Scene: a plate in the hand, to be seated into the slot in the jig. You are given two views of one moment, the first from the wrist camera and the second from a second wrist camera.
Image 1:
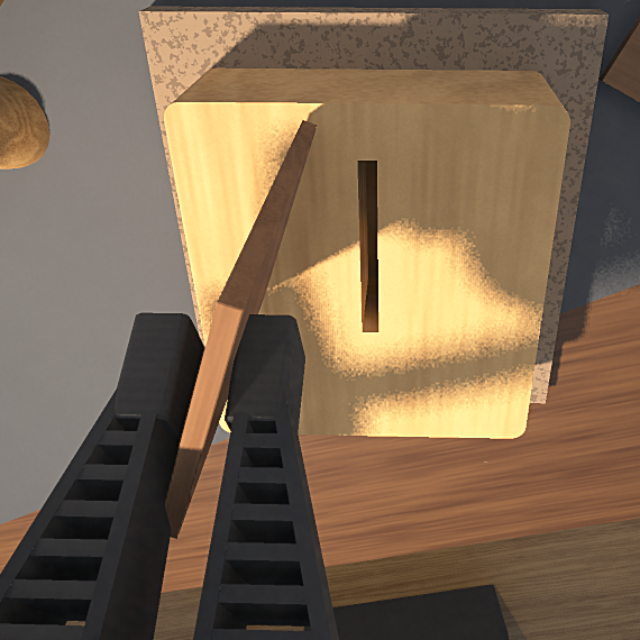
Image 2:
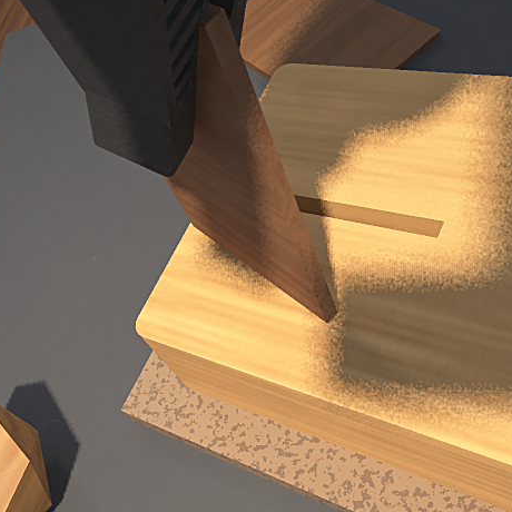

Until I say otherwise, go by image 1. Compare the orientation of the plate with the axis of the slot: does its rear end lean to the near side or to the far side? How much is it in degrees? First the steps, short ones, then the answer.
If it were straight, the plate would be seen about 26° from end-on
It's seen about 26° from end-on
Its rear end leans 26 - 26 = 0°
=> 0°

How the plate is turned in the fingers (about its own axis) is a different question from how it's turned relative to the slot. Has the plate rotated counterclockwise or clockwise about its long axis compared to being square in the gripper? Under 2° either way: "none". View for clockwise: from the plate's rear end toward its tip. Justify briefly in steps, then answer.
Across its tip, its midline runs from [275, 211] to [289, 215]
Square in the fingers, that would run from [275, 213] to [289, 213]
So it's rolled about 20° clockwise
=> clockwise

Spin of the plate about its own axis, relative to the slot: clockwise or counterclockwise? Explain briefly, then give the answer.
Across its tip, its midline runs from [275, 211] to [289, 215]
Matched to the slot, that would run from [275, 213] to [289, 213]
So it's rolled about 20° clockwise
=> clockwise

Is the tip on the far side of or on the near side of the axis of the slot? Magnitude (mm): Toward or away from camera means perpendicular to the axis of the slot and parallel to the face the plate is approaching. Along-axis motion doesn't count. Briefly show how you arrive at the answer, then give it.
Image 1: tip at [282, 213], slot at [368, 253]
Image 2: tip at [259, 266], slot at [339, 210]
Let g be the gap along the axis, d the offset away from image 1's camera, and s the offset to the right in image 1
s ≈ -25.7 mm
In image 1 it looks -7.7 mm out along the axis: 0.45 g + 0.88 d + 0.13 s = -7.7
In image 2 it looks -7.6 mm out along the axis: 0.62 g - 0.6 d + 0.5 s = -7.6
Solving: g = 2.5 mm, d = -6.2 mm
=> near side, 6.2 mm

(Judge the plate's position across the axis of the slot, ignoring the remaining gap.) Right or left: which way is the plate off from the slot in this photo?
It's off to the left.

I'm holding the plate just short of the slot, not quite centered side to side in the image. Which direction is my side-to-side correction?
Rightward.
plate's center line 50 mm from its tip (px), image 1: [244, 309]
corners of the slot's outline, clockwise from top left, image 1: [357, 160], [377, 160], [378, 332], [362, 332]
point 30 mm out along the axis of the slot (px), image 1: [362, 307]
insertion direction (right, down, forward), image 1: [0.02, -0.55, 0.83]
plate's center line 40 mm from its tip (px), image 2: [210, 170]
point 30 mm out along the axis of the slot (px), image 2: [316, 135]
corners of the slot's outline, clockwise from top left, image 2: [255, 188], [444, 221], [437, 238], [248, 201]
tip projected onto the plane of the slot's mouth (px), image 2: [261, 270]
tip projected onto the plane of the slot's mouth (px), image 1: [284, 209]
